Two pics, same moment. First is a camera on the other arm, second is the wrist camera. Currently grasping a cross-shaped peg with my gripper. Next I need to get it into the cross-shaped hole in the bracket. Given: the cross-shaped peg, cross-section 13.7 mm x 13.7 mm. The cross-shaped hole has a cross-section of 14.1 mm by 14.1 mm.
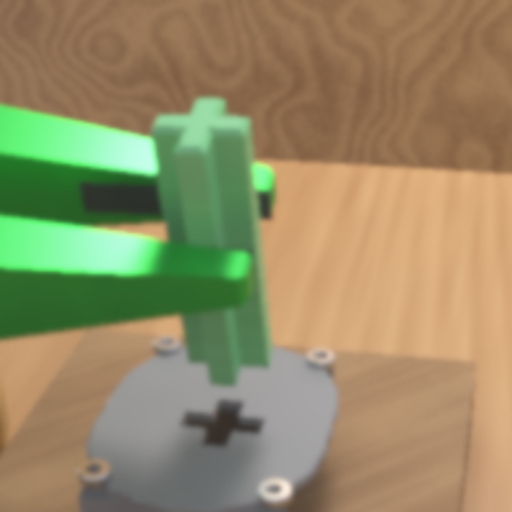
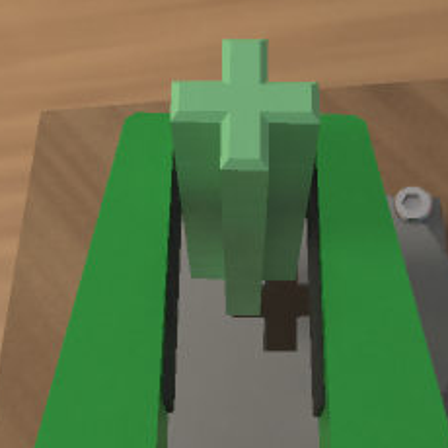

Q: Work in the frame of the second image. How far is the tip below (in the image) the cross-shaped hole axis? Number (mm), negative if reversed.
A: -1.7

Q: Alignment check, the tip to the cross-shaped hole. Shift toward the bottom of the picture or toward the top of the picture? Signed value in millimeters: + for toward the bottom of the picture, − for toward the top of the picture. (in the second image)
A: +1.7

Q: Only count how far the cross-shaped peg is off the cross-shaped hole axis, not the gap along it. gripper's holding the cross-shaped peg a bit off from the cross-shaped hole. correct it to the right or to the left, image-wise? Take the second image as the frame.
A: to the right

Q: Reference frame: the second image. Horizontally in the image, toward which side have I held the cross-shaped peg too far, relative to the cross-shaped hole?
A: The left.

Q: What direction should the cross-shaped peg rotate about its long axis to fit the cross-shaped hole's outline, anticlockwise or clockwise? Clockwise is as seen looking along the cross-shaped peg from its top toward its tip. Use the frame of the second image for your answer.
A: Clockwise

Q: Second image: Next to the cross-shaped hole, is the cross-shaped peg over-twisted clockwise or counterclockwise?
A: counterclockwise
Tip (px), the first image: (231, 359)
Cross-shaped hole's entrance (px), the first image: (222, 422)
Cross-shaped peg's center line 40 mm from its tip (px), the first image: (205, 164)
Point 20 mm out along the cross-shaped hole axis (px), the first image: (216, 319)
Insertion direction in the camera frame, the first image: [-0.03, 0.89, 0.46]
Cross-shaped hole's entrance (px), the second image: (280, 300)
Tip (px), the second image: (243, 265)
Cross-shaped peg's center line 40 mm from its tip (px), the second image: (244, 133)
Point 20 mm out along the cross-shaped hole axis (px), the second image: (246, 252)
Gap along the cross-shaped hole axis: 10.9 mm
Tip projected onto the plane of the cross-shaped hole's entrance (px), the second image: (261, 290)
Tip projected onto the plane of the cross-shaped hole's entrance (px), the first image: (234, 414)

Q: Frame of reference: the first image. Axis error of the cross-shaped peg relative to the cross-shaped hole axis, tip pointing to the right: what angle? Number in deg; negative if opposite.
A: +3.7

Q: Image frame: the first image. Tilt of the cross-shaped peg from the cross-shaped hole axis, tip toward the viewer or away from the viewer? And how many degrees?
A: Away, 13.9°

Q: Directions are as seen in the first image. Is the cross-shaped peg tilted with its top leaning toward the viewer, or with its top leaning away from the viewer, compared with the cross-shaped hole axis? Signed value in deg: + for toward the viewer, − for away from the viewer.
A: +13.9
